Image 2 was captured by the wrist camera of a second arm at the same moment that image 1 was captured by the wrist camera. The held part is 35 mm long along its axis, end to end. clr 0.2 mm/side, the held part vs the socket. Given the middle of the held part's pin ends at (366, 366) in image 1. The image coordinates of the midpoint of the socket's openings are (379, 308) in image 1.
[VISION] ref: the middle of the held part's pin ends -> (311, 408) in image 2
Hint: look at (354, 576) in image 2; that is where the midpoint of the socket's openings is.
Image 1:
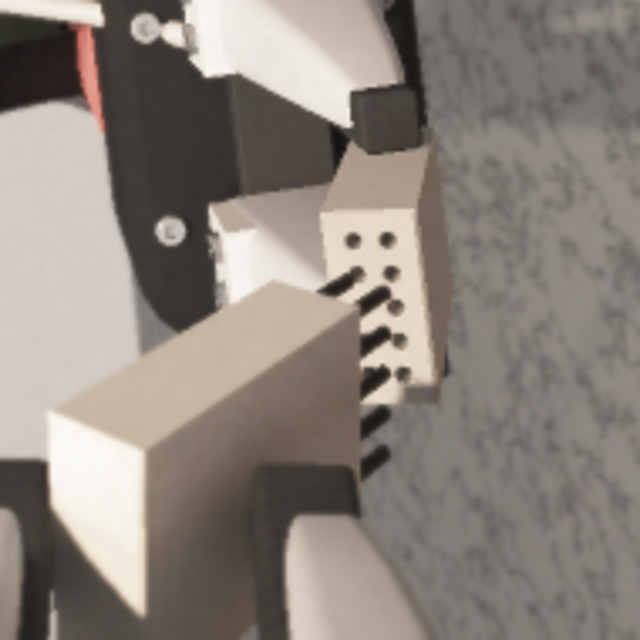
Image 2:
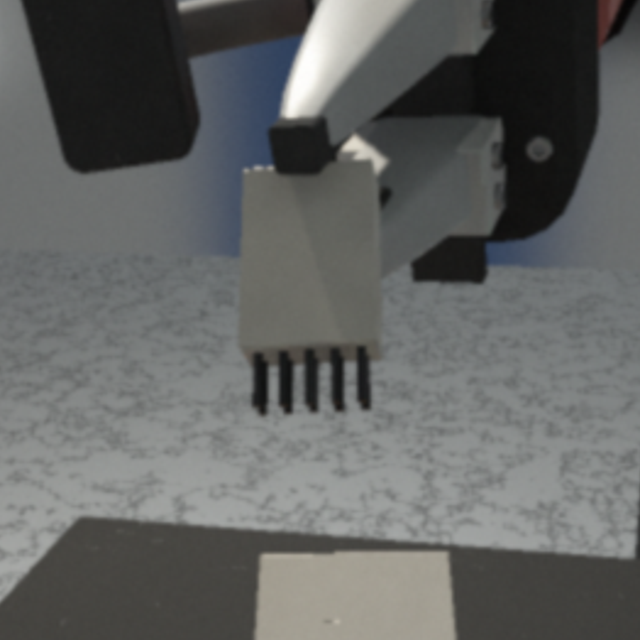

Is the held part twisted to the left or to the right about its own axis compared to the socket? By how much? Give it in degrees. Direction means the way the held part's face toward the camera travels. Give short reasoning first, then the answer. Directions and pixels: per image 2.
Across its leading end, its midline runs from (255, 411) to (369, 405)
Matched to the socket, that would run from (253, 409) to (369, 407)
So it's rolled about 8° to the left
=> 8° left
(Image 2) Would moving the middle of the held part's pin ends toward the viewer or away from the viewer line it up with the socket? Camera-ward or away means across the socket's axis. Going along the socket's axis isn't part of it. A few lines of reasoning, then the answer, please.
Image 2: leading end at (311, 408), socket at (354, 576)
Image 1: leading end at (366, 366), socket at (379, 308)
Let g be the gap along the axis, d the offset away from image 2's camera, and s the offset to the right in image 2
s ≈ -5.3 mm
In image 2 it looks 21.5 mm out along the axis: 0.84 g - 0.54 d - 0.01 s = 21.5
In image 1 it looks 0.1 mm across the axis (right is positive): 0.93 d + 0.36 s = 0.1
Solving: g = 26.9 mm, d = 2.2 mm
=> Toward
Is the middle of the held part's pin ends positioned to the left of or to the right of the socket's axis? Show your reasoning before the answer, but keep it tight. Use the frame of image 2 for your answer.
Leading end at (311, 408), socket at (354, 576)
Gap along the axis ≈ 26.9 mm
Pushed straight in, it lands at (307, 586)
Its miss has a component of 47.2 px to the left
Scale that way ≈ 8.88 px/mm
Offset = 47.2 / 8.88 = 5.3 mm
=> Left
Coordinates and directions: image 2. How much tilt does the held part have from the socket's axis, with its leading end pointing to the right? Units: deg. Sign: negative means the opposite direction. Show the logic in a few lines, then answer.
Leading end at (311, 408)
30 mm back along its center line: (312, 206)
If it were straight, that would be at (315, 261)
The difference has a component of 2.5 px to the left
At about 6.75 px/mm, that's 2.5 / 6.75 = 0.4 mm
Its back end leans asin(0.4 / 30) = 1° that way, so its leading end points to the right
=> +1
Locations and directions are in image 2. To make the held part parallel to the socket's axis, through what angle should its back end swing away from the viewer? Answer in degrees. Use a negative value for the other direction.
+25
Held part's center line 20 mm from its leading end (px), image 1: (226, 468)
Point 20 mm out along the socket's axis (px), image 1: (358, 393)
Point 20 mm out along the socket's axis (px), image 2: (352, 438)
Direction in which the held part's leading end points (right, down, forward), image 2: [0.01, 0.93, -0.37]
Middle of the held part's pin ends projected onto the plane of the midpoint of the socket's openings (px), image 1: (392, 256)
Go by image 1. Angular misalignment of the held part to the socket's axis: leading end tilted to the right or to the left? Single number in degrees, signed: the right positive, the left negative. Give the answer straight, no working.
+23
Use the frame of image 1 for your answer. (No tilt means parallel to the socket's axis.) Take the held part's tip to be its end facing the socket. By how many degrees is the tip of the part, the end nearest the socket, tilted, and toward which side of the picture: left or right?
23° to the right
